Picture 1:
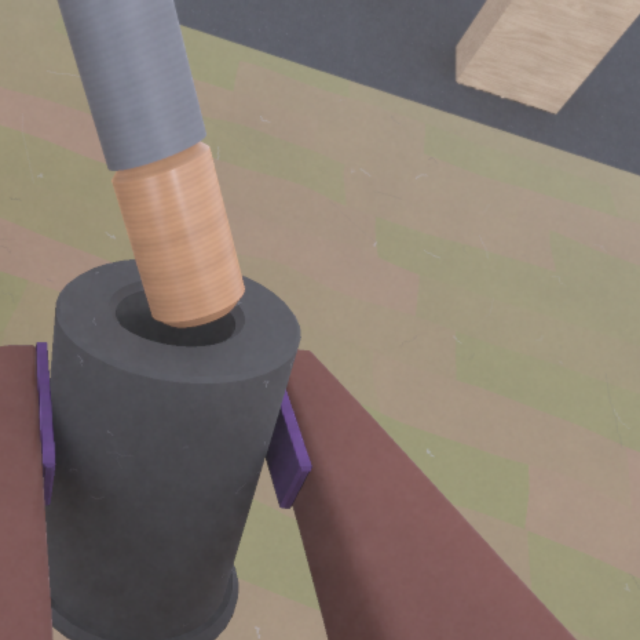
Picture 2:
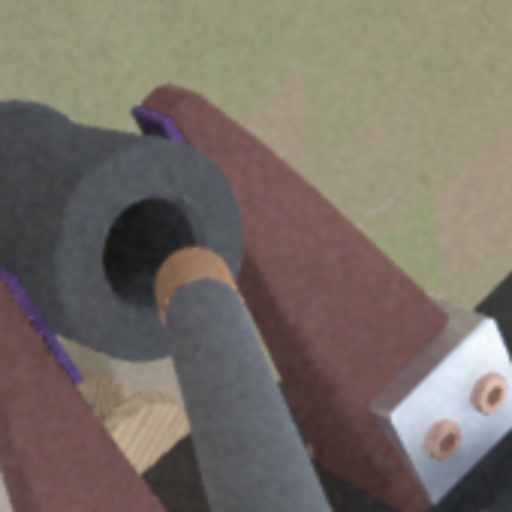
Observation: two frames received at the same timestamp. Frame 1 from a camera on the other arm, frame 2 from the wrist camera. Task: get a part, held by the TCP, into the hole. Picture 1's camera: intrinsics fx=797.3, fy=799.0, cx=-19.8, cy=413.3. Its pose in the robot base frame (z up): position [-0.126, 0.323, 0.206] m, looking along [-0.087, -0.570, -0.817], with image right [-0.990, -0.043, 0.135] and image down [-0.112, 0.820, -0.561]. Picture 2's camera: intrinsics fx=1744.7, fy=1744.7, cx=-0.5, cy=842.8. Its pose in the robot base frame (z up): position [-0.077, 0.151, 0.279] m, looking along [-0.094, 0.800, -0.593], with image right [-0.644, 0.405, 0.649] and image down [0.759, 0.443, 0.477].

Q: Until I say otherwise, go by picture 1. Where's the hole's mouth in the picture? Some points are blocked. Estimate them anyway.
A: (176, 310)
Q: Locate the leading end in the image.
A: (200, 311)
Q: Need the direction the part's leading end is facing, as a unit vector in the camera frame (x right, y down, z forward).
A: [0.35, 0.85, 0.39]
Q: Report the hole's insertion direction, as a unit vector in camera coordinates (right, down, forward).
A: [-0.01, 0.80, 0.61]
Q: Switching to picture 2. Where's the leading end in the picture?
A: (192, 284)
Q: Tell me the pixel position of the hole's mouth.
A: (152, 254)
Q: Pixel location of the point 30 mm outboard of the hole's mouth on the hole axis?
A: (314, 300)
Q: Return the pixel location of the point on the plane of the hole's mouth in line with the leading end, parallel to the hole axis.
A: (180, 280)
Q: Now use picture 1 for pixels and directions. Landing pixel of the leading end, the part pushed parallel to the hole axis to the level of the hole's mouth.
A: (195, 336)
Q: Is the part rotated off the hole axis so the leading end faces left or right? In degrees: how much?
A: right, 24 deg
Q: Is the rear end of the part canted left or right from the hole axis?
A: left
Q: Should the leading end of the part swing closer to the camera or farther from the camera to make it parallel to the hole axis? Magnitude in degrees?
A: farther, 6 deg
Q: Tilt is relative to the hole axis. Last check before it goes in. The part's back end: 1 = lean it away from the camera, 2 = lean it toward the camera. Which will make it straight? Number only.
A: 2
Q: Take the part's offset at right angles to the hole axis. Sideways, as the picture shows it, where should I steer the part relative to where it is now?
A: Further left
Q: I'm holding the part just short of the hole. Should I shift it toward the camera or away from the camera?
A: I should shift it away from the camera.
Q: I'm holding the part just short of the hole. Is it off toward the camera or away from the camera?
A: It's off toward the camera.
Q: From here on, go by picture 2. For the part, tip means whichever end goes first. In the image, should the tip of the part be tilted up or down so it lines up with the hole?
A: down
